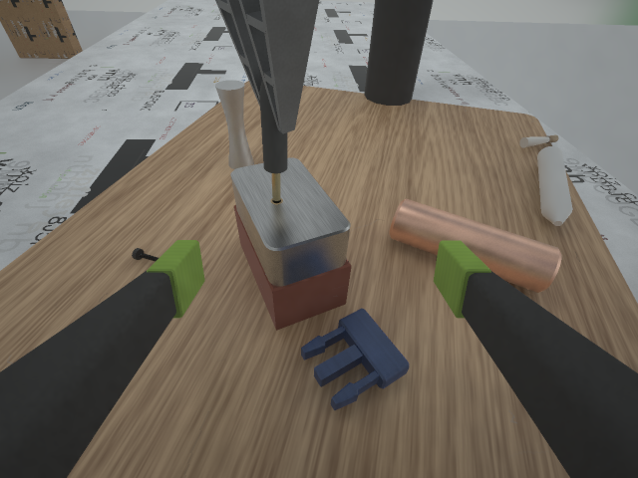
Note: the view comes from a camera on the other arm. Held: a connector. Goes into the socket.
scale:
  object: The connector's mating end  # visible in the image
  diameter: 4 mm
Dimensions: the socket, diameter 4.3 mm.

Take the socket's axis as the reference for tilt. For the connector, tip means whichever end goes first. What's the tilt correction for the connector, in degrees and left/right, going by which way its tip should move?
2° right

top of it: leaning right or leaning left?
right
